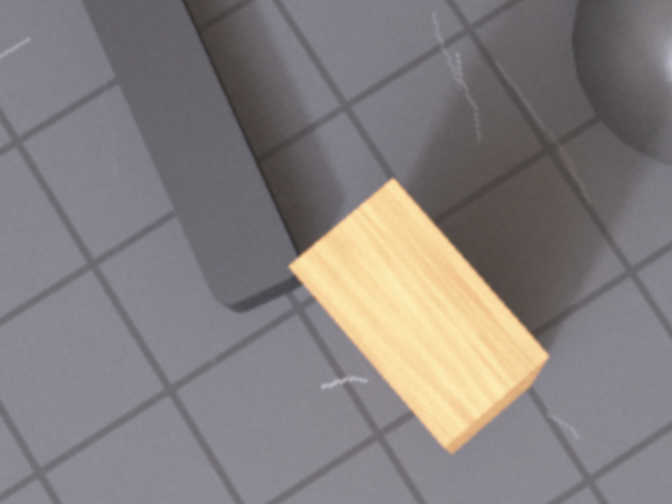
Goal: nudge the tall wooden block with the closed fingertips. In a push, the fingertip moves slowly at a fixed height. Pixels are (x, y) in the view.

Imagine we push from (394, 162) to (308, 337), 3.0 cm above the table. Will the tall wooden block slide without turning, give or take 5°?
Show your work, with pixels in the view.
In the view, it goes mostly down.
The center of mass is at (426, 334). Projected to the push's height, it's at (428, 340).
The push's line passes left of the center of mass.
Pushing down, left of the center of mass, turns it counterclockwise.
Answer: No.
